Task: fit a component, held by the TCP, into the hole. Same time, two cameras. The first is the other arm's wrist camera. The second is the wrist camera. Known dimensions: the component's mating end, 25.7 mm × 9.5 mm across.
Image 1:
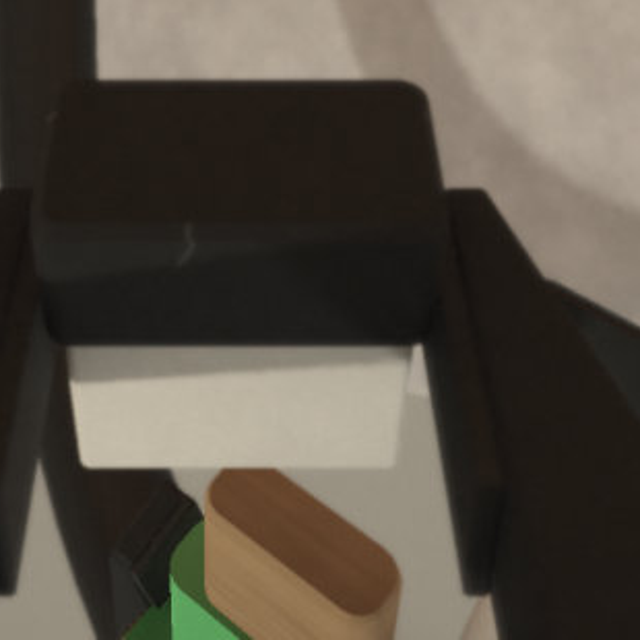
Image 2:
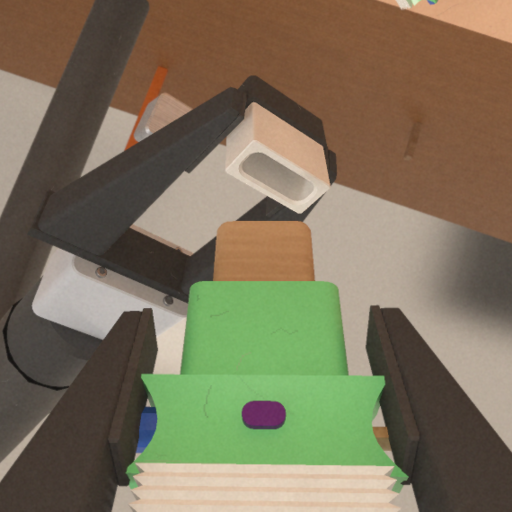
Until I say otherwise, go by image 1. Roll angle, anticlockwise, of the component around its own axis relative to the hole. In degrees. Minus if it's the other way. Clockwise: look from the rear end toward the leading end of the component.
+39
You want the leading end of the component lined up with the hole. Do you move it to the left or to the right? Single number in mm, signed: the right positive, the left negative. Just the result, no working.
-7.3
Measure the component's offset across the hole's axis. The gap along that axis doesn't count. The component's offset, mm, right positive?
7.3 mm
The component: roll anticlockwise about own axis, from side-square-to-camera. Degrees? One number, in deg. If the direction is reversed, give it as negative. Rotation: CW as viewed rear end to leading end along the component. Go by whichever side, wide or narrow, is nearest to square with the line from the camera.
+32
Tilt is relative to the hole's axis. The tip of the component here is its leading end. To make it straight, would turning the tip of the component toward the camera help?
Yes
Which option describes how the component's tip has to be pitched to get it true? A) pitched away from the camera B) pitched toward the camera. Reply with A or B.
B
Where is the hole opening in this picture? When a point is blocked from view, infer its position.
x=239, y=397
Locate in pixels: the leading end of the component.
x=300, y=531
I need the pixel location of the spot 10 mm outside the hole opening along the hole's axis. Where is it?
x=239, y=450
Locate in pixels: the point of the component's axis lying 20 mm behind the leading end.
x=294, y=621
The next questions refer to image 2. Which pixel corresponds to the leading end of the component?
x=263, y=232
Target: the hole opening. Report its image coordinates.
x=278, y=179
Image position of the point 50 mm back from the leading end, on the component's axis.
x=264, y=413
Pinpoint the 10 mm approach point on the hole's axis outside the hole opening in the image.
x=280, y=200
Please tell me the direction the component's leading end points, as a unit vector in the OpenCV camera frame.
[0.02, -0.70, 0.71]
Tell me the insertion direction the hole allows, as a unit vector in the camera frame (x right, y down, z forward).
[-0.01, -0.66, 0.75]
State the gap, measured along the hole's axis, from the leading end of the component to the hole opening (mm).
27.8 mm
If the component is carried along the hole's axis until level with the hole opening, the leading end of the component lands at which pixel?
x=261, y=168
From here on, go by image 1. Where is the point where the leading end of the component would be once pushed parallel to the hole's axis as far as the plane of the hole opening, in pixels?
x=308, y=395
